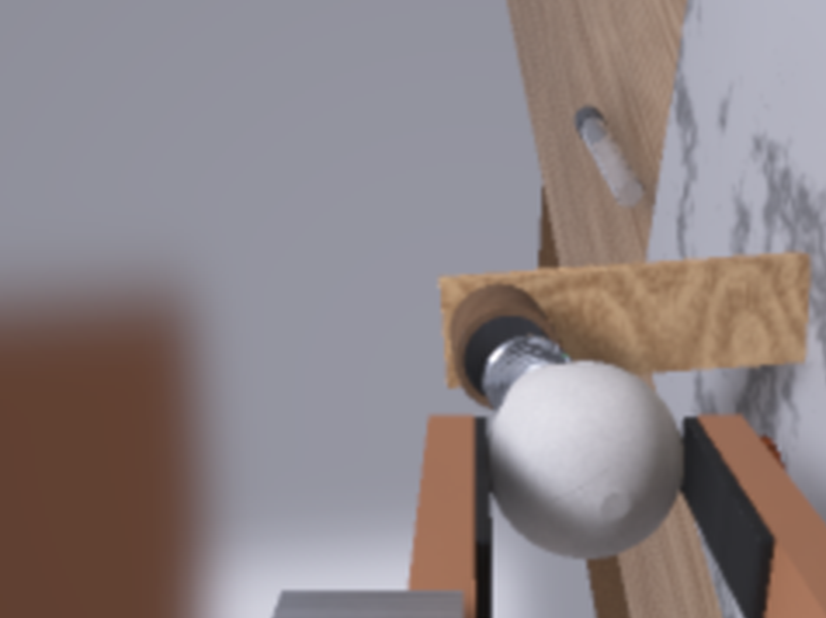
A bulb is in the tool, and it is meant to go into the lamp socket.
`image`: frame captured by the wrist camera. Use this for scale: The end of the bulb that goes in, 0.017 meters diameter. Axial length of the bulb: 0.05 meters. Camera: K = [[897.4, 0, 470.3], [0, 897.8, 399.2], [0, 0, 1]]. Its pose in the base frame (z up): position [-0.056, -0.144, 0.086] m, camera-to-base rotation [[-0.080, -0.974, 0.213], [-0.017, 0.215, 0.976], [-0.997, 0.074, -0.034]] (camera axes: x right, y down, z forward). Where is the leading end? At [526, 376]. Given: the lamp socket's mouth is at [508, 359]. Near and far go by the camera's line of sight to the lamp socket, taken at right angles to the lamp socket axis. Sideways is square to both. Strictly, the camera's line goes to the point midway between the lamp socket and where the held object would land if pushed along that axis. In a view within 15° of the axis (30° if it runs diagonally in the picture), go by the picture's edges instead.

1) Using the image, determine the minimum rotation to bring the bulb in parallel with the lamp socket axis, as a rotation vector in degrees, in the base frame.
[-6, 4, 5]
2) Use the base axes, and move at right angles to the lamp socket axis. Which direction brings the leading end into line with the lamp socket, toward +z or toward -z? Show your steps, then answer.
Move to the right ≈ -2.0 mm, along [0.27, -0.15, -0.95]
Move further from the camera ≈ -0.5 mm, along [-0.83, 0.47, -0.31]
z: -2.0 × -0.95 + -0.5 × -0.31 = 2.1 mm
So: +z
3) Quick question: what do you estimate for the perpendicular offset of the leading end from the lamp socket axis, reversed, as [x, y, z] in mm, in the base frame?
[-0.2, 0.1, 2.1]
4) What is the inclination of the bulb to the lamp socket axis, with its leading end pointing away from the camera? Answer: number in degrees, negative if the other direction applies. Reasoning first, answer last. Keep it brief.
If it were straight, the bulb would be seen about 17° from end-on
It's seen about 25° from end-on
Its back end leans 25 - 17 = 8° further from the camera, so its leading end points nearer to the camera
So: -8
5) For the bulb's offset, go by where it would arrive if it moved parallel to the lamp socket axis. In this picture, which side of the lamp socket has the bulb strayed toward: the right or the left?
It has strayed toward the right.
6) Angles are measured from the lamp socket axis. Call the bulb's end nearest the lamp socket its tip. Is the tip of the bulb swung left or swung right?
It's swung left.
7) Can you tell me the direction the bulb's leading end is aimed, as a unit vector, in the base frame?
[0.57, 0.81, 0.12]
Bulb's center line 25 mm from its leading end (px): [564, 431]
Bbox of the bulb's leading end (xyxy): [486, 337, 566, 414]
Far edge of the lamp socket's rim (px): [524, 399]
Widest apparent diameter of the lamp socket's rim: 91 px
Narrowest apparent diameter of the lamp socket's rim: 87 px
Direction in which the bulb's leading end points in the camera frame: [-0.18, -0.37, 0.91]
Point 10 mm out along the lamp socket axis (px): [513, 373]
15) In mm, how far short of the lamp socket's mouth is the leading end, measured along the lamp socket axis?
Unclear from this far: about 3 to 22 mm. A closer look would settle it.
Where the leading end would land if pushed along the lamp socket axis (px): [518, 358]
